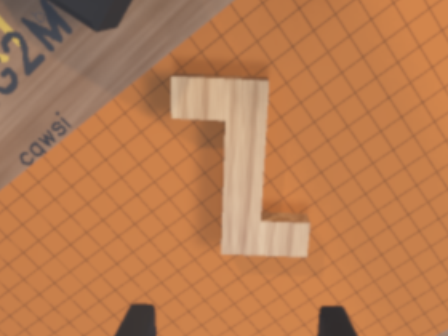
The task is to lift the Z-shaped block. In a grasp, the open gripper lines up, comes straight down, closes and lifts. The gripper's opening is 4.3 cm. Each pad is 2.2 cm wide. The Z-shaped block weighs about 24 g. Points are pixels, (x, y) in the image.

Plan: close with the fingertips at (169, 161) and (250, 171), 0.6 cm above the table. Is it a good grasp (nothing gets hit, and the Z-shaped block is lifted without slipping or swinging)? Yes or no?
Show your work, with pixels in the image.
Way in: a finger hits the Z-shaped block at (248, 193).
Answer: No
